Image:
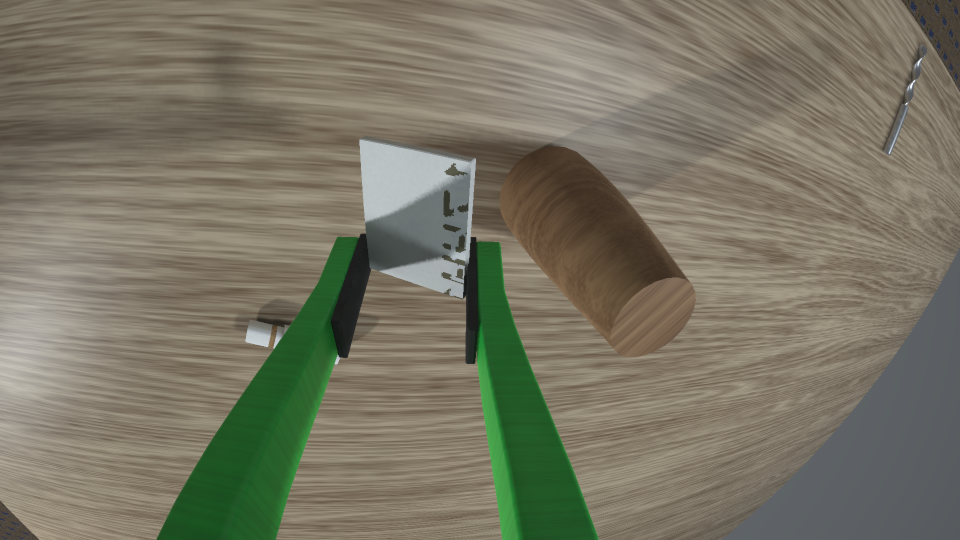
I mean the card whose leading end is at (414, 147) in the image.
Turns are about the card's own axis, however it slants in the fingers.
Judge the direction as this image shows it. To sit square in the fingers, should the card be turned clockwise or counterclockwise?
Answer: counterclockwise
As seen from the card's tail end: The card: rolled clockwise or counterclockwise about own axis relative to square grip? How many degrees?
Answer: counterclockwise, 24°
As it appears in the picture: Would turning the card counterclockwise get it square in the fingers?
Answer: yes
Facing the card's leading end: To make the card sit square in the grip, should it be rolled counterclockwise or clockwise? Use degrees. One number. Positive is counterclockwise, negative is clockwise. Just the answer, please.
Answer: 24
